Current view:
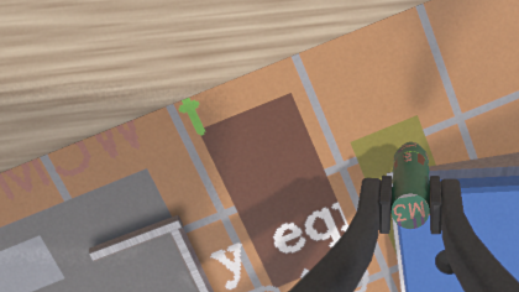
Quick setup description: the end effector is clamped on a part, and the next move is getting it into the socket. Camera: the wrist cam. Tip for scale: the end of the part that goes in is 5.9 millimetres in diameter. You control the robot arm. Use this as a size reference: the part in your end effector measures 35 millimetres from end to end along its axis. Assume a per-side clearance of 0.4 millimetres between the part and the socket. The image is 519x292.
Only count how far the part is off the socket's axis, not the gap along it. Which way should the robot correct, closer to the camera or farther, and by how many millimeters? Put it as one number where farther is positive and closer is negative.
+23 mm
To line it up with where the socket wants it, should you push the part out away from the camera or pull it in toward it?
Push out
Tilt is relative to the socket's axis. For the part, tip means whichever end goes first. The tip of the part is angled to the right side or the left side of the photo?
It is angled to the left side.
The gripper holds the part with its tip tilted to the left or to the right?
The tip is tilted to the left.
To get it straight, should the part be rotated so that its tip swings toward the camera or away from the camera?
Toward the camera
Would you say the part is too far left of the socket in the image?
Yes
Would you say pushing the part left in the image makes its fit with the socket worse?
Yes
